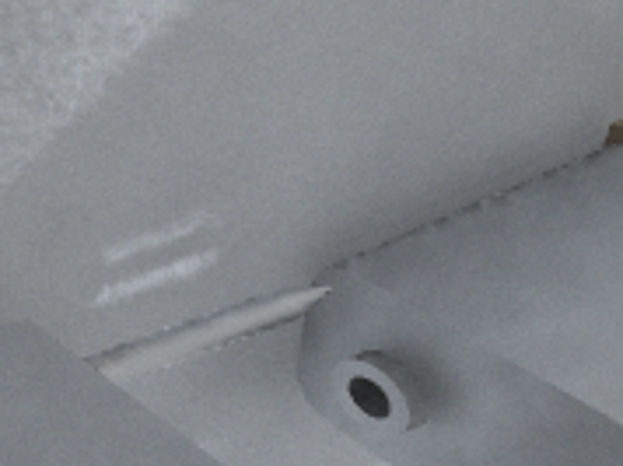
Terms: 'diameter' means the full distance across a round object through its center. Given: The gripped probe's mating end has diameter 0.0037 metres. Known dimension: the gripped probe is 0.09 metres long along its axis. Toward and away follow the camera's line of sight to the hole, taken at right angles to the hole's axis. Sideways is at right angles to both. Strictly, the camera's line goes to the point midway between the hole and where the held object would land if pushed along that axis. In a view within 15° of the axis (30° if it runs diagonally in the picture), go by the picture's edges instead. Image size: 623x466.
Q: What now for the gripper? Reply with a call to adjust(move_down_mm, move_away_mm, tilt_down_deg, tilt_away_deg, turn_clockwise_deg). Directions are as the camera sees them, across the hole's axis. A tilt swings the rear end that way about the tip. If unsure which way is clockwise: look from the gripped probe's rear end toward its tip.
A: adjust(12.1, 18.4, 3, 3, 0)
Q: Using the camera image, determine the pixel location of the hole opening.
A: (369, 397)
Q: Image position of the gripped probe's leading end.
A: (329, 288)
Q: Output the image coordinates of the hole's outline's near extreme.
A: (384, 392)
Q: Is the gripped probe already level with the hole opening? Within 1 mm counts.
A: no
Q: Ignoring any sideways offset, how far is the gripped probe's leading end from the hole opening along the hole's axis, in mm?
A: 9.6 mm
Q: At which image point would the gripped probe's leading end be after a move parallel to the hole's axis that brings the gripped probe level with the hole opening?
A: (406, 254)
